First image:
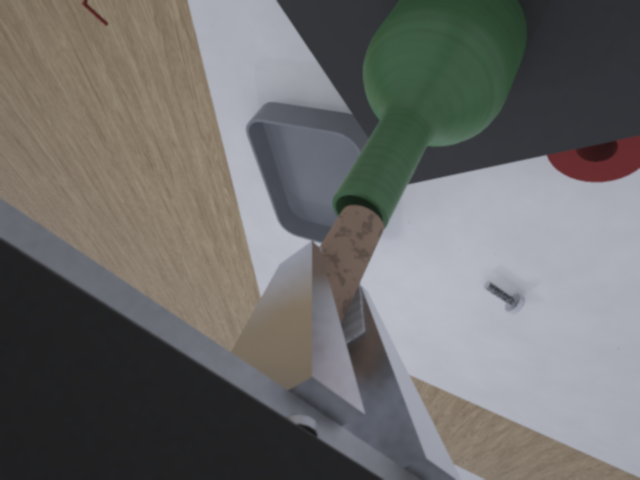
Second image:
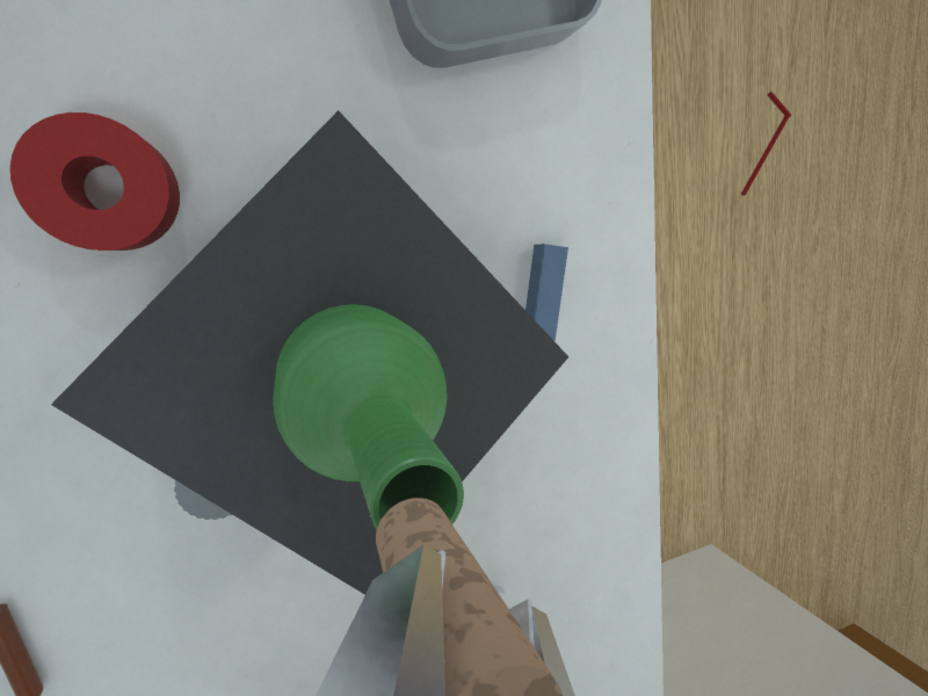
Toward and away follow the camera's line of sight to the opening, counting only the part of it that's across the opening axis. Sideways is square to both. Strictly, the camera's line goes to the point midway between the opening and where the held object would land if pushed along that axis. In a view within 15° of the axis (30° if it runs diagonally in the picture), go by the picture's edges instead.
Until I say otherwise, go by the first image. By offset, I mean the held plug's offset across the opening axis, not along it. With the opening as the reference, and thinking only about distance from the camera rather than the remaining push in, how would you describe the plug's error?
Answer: Closer to the camera than the target
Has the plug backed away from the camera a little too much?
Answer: No
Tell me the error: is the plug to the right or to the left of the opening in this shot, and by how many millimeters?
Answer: To the right, 1.8 millimeters
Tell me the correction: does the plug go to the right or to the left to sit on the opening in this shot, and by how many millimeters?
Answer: To the left, 1.8 millimeters
